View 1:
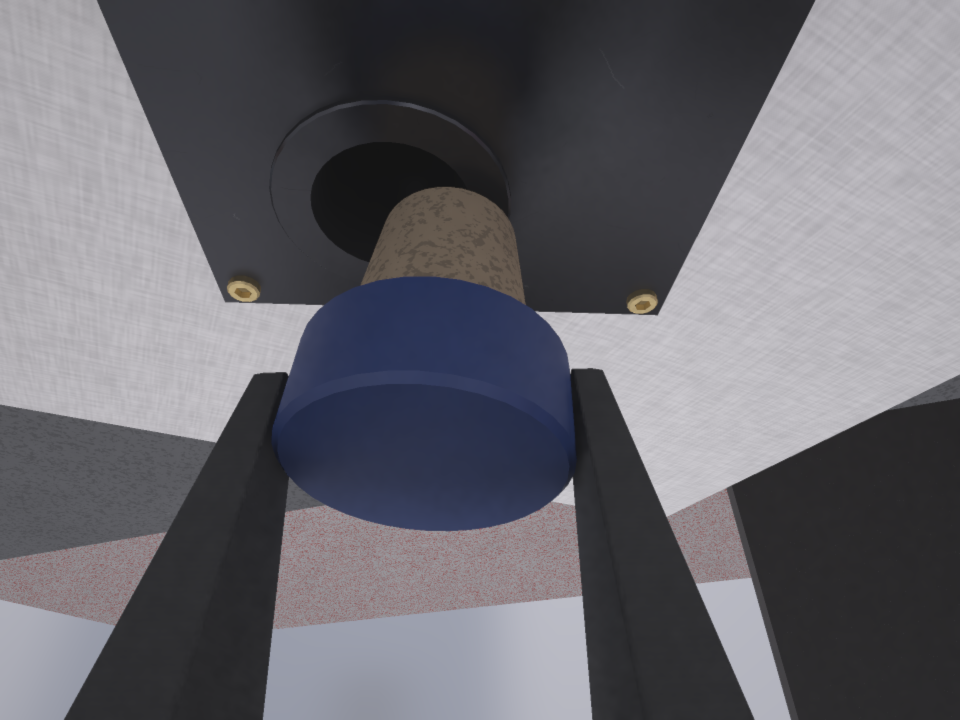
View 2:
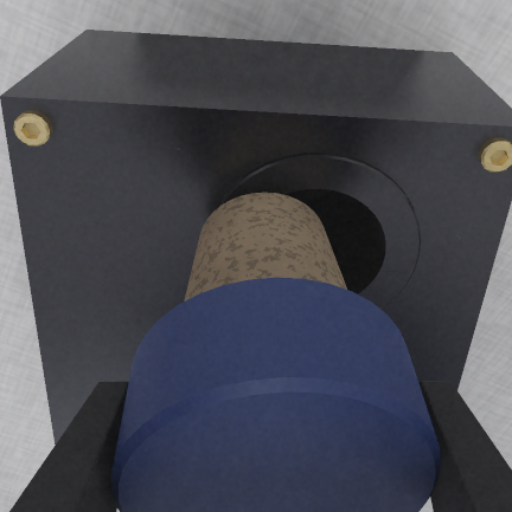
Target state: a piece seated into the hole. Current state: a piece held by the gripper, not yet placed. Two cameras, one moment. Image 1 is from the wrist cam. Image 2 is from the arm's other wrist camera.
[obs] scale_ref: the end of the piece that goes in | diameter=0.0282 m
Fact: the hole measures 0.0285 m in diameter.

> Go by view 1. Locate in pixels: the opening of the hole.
[392, 211]

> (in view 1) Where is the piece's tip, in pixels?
[449, 244]

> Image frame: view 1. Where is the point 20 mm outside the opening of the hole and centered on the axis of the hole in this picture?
[384, 295]

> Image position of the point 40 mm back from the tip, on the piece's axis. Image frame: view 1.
[428, 430]

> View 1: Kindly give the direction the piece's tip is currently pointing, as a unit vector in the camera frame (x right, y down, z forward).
[0.04, -0.76, 0.65]

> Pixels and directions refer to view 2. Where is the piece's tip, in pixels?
[262, 244]

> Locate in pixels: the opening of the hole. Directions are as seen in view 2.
[314, 251]

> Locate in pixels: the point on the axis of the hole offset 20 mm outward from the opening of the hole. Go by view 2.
[321, 321]

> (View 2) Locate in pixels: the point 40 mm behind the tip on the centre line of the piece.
[275, 444]

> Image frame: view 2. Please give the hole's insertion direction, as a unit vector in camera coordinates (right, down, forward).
[0.00, -0.44, 0.90]

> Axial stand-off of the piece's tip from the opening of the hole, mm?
3.9 mm

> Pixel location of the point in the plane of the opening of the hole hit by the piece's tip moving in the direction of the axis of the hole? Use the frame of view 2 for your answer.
[263, 233]

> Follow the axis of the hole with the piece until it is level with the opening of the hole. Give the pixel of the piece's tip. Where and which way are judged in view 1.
[449, 229]

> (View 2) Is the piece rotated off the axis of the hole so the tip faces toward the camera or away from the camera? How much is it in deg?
Toward, 5°

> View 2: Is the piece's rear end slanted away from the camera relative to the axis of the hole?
Yes

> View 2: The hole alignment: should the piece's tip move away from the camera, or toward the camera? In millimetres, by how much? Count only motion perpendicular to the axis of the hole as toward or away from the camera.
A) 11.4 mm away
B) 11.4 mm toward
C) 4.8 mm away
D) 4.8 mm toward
C

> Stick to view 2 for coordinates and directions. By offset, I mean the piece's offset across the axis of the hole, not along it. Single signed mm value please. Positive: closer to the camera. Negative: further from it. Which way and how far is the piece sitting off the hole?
4.8

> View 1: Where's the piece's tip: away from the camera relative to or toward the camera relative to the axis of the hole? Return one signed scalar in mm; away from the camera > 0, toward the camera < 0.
3.2

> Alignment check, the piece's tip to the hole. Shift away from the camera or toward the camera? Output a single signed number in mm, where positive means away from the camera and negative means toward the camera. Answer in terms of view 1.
-3.2

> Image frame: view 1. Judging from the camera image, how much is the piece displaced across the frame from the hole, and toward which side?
10.5 mm toward the right

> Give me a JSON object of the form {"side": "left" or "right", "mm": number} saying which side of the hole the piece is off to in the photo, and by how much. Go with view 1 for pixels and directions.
{"side": "right", "mm": 10.5}
